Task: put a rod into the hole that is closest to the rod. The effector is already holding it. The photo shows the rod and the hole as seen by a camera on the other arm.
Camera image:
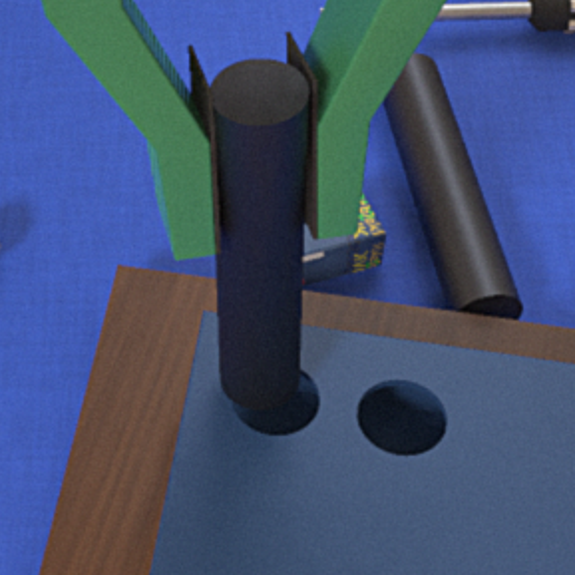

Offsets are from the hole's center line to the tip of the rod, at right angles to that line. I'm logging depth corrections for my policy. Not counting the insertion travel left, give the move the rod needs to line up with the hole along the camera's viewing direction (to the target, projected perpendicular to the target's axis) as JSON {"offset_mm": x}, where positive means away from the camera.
{"offset_mm": -3}
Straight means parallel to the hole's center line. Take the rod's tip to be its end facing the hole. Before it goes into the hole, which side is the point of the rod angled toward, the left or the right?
It's angled toward the right.
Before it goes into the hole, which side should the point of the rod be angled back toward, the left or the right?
It should be angled back toward the left.
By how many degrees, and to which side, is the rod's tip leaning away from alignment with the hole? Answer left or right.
3 degrees, right
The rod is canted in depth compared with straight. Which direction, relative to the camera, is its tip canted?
Toward the camera
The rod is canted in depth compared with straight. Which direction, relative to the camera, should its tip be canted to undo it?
Away from the camera
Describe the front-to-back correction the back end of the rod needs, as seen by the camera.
Leaning toward the camera
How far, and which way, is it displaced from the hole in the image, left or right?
4 mm left
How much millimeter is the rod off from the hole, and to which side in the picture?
4 mm to the left
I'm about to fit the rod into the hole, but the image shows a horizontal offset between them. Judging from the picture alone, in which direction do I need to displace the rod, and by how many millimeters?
Right, 4 mm.
